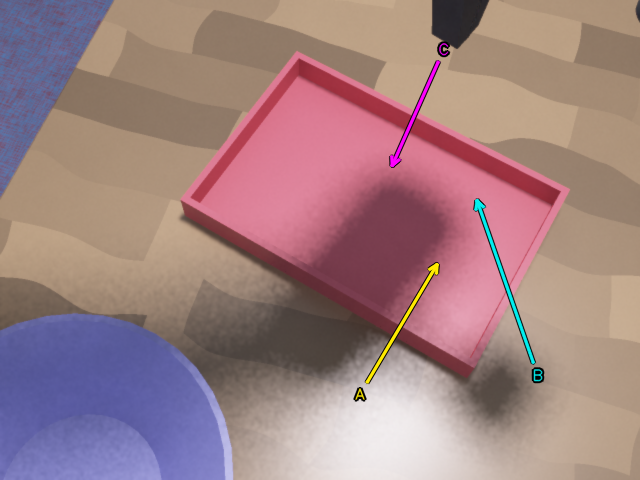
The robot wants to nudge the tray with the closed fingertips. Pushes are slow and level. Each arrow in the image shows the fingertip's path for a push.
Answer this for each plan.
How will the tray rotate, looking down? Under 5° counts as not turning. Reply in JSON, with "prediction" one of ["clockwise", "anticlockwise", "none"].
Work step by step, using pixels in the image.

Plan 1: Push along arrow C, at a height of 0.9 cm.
Center of mass: (374, 206)
Path: (438, 61) to (392, 165)
The line of the push goes through the center of mass.
That leaves almost no lever to turn it.
Answer: {"prediction": "none"}
